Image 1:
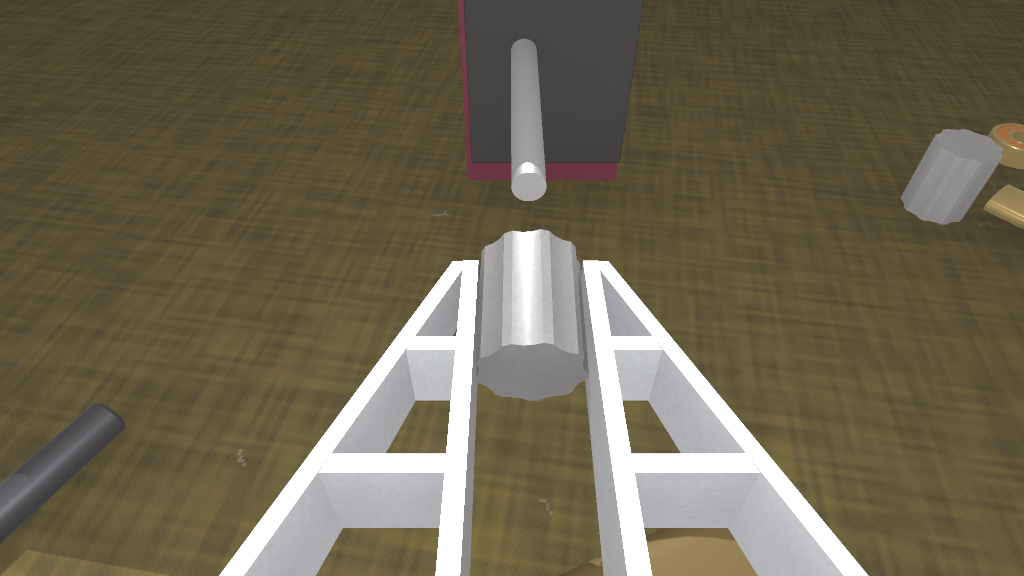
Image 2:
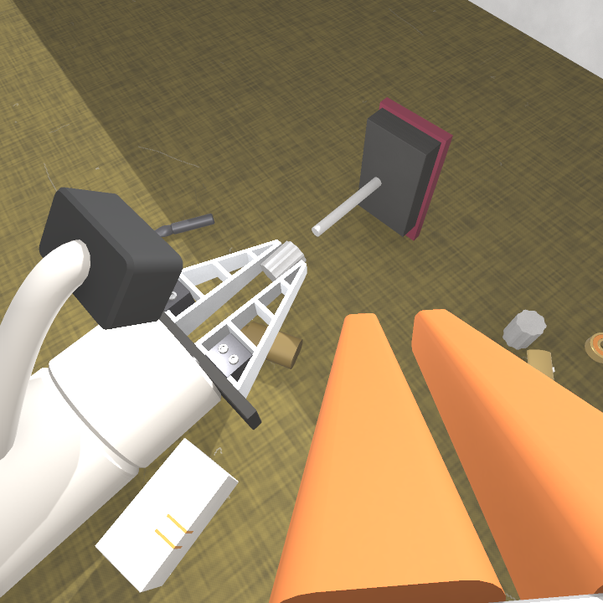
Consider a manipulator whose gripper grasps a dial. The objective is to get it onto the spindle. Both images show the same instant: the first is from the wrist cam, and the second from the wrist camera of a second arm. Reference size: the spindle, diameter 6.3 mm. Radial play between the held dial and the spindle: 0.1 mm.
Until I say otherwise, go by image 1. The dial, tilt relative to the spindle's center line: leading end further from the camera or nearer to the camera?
Nearer

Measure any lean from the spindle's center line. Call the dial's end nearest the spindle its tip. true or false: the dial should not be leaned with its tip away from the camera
false

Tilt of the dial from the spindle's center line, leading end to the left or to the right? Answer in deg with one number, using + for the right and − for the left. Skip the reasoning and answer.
1

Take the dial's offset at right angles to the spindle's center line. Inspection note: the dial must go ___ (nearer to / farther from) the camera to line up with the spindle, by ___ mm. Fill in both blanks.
Nearer to, 3.9 mm

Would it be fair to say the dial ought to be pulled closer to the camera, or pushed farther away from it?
pulled
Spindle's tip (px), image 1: x=528, y=187
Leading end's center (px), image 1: x=529, y=262
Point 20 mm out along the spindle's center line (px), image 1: x=531, y=262
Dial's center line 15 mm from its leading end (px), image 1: x=530, y=337
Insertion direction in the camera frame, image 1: [0.00, -0.71, 0.70]
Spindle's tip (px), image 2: x=315, y=232
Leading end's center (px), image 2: x=296, y=251
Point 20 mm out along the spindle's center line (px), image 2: x=290, y=252
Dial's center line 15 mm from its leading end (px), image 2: x=277, y=268
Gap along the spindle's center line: 15.6 mm
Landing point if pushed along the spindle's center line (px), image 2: x=315, y=236
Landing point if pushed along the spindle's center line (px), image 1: x=527, y=204

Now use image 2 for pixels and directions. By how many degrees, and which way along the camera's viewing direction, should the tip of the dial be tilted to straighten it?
6° away from the camera

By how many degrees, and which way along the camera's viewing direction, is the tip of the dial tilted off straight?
6° toward the camera

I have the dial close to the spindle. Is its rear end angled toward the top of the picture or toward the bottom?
Bottom

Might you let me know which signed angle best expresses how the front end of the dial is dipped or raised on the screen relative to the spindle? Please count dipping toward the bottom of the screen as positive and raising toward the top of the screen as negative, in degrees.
-3°
